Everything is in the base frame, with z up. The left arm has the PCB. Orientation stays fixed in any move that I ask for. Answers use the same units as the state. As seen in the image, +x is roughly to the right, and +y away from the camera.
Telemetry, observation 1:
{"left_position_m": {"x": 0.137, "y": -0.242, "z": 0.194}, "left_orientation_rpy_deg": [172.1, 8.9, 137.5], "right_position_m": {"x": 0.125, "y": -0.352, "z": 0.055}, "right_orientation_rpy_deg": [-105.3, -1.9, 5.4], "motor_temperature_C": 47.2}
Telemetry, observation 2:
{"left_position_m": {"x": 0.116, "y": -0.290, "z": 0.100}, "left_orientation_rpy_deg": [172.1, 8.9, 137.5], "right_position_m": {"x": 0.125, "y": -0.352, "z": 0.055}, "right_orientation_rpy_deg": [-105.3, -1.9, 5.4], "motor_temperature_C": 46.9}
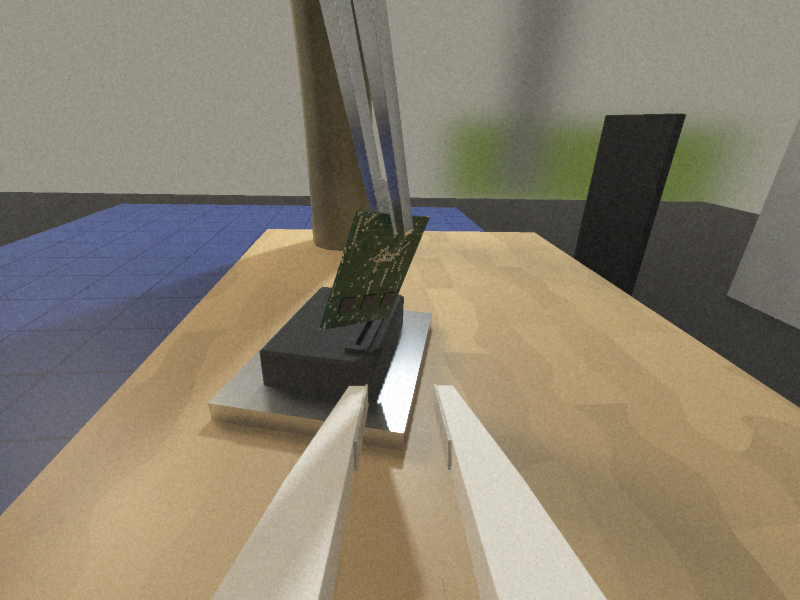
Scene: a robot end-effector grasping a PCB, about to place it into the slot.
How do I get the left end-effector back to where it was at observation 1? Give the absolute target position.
{"x": 0.137, "y": -0.242, "z": 0.194}
